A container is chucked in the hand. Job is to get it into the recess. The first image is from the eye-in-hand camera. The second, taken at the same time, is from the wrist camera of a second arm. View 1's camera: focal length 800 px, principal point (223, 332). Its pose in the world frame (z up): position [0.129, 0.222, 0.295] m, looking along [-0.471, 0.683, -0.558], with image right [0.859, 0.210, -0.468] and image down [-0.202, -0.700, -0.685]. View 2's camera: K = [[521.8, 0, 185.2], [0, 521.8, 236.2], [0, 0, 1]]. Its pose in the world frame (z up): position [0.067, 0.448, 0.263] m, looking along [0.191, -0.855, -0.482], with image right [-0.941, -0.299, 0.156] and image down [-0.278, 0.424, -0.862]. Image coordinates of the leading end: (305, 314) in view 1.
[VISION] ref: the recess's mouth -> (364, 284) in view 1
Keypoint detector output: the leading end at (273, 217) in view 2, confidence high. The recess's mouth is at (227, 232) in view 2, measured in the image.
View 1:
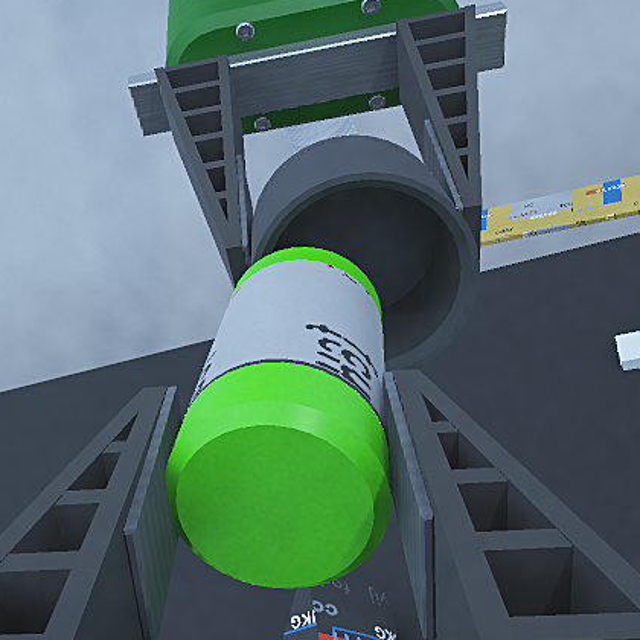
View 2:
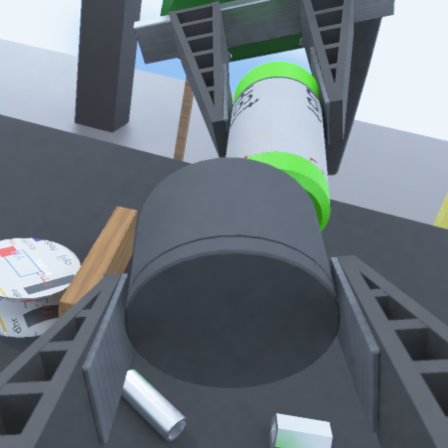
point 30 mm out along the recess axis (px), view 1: (386, 360)
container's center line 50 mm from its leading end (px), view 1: (279, 470)
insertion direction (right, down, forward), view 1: [0.04, -0.45, 0.89]
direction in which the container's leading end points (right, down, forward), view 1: [0.16, -0.42, 0.89]
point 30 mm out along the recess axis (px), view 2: (224, 163)
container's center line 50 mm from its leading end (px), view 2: (276, 111)
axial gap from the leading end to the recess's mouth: 5.9 mm
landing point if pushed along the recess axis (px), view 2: (276, 233)
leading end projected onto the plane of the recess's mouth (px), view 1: (303, 301)
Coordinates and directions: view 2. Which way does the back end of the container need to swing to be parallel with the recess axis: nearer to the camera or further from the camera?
further
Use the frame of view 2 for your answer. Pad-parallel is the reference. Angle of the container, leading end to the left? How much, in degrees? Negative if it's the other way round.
5
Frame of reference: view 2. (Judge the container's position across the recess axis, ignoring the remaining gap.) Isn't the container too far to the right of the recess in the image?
Yes
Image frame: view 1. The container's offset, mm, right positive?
-11.8 mm
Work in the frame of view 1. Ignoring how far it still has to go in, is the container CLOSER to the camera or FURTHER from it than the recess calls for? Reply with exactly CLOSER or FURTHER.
FURTHER
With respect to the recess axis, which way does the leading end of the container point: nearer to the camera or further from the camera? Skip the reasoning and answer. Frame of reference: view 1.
further
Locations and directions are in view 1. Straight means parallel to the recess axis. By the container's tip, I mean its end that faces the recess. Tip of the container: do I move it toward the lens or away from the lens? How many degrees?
Toward the lens, 3°
